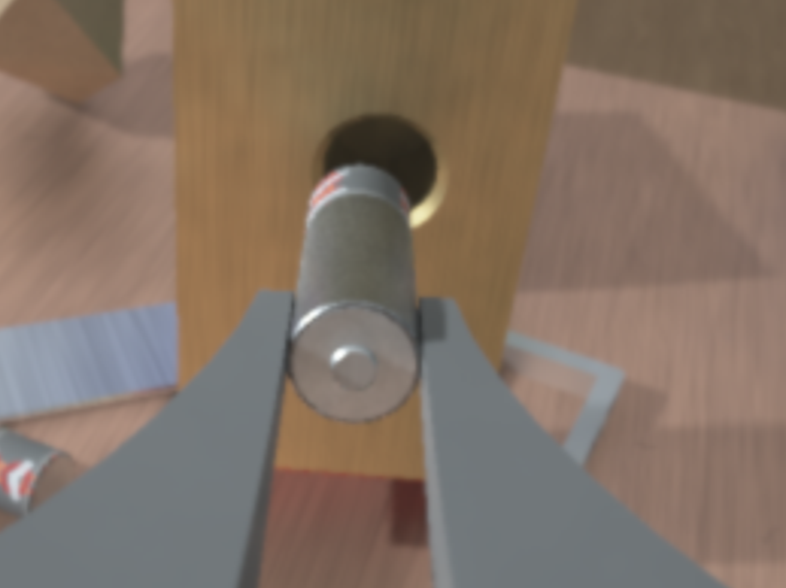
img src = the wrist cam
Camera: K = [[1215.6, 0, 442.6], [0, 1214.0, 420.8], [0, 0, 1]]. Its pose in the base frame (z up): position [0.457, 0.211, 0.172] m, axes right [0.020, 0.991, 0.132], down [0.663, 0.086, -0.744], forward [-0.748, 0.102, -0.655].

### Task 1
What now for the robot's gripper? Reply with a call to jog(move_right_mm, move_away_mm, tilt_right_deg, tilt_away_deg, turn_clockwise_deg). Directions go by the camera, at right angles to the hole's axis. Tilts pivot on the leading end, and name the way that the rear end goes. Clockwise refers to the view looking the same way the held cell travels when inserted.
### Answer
jog(2.6, -2.8, -1, 14, 0)
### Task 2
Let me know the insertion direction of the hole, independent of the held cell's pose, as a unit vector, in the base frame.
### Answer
[-1.00, 0.00, 0.00]
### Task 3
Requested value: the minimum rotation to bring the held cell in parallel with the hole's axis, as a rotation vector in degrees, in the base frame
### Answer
[0, 14, 0]
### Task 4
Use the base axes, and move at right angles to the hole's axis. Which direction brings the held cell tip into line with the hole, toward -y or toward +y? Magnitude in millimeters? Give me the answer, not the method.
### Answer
2.4 mm +y
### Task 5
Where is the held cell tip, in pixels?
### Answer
[359, 214]
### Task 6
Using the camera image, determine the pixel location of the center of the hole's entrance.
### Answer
[380, 175]
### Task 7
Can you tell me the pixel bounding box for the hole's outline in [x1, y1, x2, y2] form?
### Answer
[322, 122, 437, 225]
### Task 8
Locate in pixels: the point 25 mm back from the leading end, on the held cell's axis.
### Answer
[357, 278]
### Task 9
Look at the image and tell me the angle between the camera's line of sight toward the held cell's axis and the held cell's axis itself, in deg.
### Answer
18
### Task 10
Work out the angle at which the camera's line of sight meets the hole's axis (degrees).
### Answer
30
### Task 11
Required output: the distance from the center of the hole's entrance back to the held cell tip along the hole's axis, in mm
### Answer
6.3
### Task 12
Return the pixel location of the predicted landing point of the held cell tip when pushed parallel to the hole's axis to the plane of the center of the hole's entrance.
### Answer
[361, 191]
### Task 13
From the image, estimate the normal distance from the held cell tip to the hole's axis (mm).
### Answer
3.8
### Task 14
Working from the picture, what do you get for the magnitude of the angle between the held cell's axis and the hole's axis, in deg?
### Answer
14
